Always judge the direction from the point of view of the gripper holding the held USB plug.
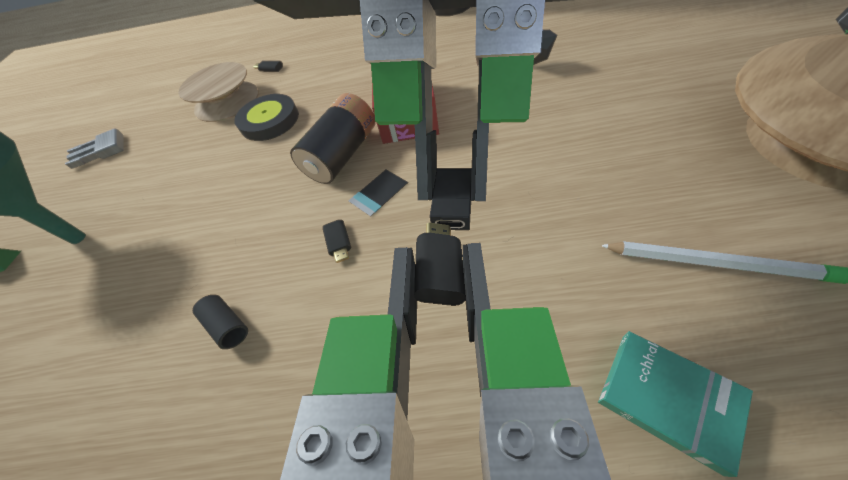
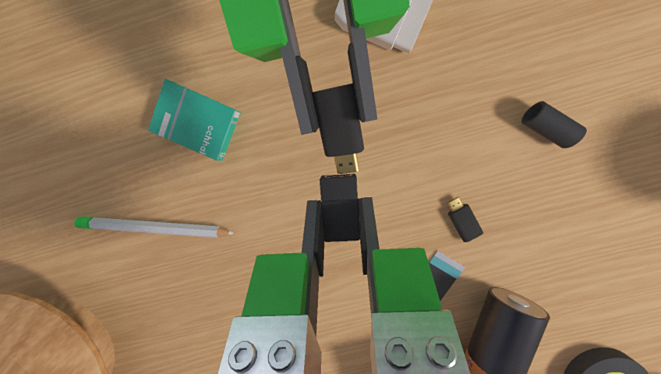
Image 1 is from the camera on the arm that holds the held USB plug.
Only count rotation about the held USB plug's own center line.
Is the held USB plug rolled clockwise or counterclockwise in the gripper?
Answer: Clockwise

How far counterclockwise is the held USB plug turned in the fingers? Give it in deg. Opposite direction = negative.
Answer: -15
